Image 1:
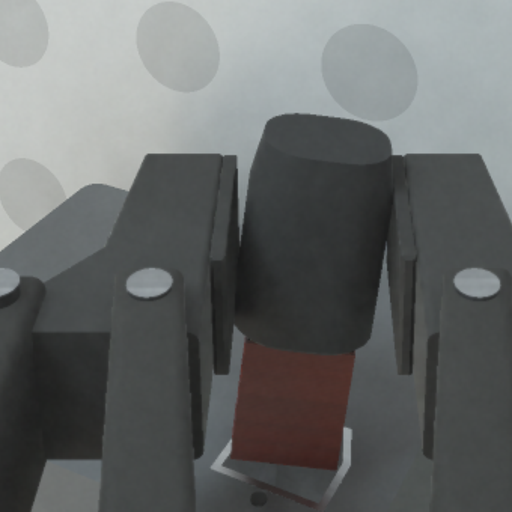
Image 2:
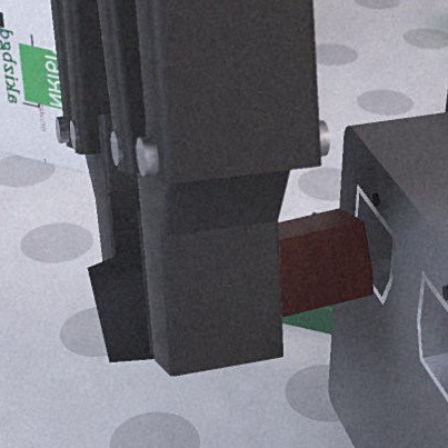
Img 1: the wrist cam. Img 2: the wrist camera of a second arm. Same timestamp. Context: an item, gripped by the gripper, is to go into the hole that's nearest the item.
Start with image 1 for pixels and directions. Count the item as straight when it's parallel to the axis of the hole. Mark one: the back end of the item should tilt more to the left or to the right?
left
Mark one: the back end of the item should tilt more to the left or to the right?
left
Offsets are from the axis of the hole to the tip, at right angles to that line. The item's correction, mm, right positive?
0.9 mm
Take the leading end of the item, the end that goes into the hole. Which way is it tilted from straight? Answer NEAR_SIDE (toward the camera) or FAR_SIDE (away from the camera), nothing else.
NEAR_SIDE
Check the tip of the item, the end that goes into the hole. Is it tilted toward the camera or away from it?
Toward the camera
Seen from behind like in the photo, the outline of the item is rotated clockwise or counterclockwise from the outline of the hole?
counterclockwise
